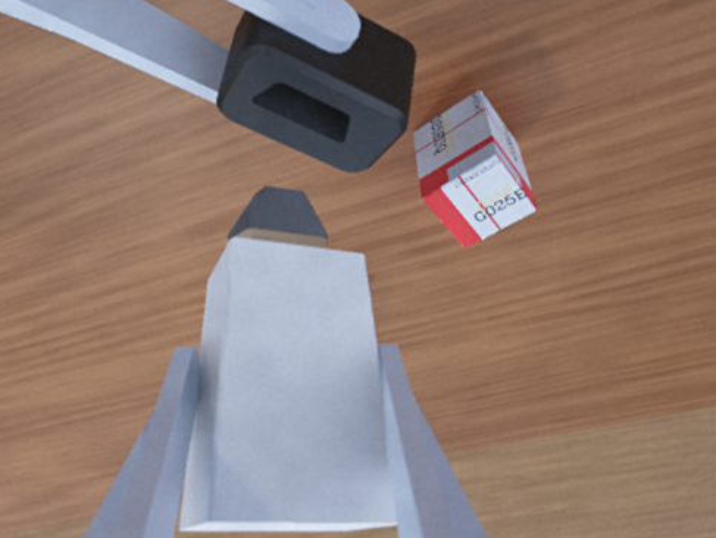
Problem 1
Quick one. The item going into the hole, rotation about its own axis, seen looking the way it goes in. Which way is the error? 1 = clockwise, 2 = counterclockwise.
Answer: 2
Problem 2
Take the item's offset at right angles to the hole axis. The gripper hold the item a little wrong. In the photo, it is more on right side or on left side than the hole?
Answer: Left side
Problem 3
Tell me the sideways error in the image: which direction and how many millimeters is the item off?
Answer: Left, 1.5 mm
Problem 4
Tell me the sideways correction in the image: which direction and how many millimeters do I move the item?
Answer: Right, 1.5 mm
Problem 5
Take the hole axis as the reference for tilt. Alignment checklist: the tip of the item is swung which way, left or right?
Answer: left
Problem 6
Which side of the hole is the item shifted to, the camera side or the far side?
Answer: The far side, 6.9 mm.
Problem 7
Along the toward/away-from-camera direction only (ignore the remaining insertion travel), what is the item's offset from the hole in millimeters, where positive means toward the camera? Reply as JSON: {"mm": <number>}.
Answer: {"mm": -6.9}
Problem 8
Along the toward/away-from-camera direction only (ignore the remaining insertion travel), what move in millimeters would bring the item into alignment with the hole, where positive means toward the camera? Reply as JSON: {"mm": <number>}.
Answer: {"mm": 6.9}
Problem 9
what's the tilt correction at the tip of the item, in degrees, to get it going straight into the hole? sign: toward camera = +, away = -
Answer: -6°
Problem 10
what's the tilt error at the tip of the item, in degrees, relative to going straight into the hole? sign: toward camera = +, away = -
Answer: +6°
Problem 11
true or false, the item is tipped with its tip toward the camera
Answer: true
